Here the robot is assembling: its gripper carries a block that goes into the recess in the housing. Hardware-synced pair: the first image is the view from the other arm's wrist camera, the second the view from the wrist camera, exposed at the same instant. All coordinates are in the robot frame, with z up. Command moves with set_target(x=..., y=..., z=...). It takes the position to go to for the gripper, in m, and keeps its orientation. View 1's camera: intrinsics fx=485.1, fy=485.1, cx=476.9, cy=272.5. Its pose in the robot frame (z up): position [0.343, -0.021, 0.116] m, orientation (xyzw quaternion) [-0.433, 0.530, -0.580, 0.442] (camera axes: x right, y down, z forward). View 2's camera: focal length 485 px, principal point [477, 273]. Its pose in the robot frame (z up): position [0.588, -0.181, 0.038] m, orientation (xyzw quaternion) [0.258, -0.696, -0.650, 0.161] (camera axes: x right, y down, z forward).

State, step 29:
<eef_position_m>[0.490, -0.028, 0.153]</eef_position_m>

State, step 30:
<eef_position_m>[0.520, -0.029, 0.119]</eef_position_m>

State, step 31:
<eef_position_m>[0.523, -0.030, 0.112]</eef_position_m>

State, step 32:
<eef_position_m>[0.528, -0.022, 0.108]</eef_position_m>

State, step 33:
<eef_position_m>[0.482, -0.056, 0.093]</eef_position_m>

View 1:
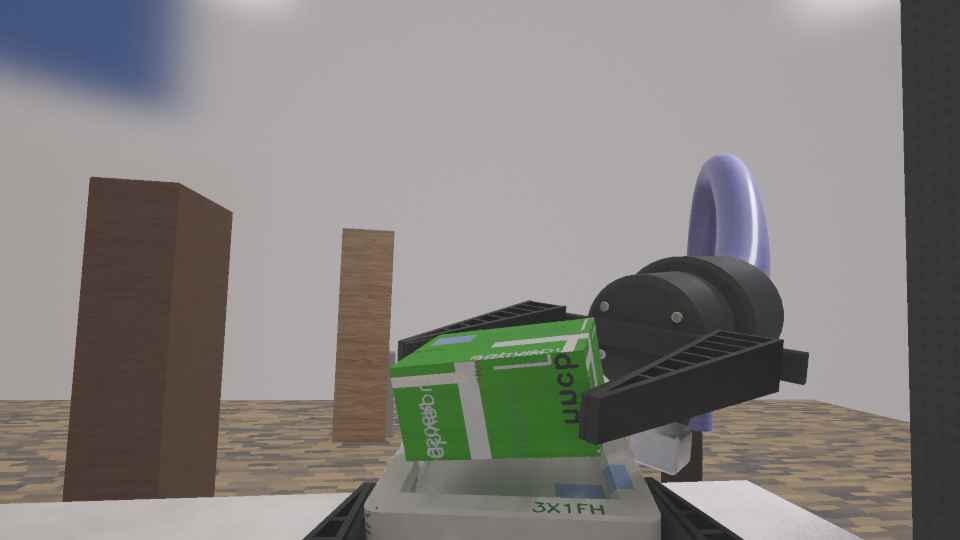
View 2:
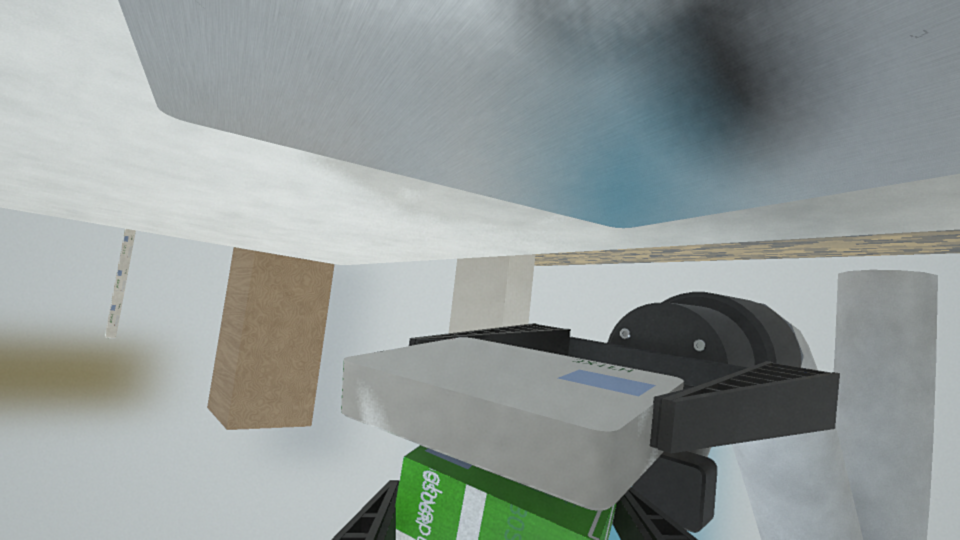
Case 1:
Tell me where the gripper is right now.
[0.482, -0.056, 0.093]
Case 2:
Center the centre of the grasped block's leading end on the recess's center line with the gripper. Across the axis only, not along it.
set_target(x=0.489, y=-0.057, z=0.094)
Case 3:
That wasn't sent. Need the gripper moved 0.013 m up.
set_target(x=0.482, y=-0.056, z=0.106)
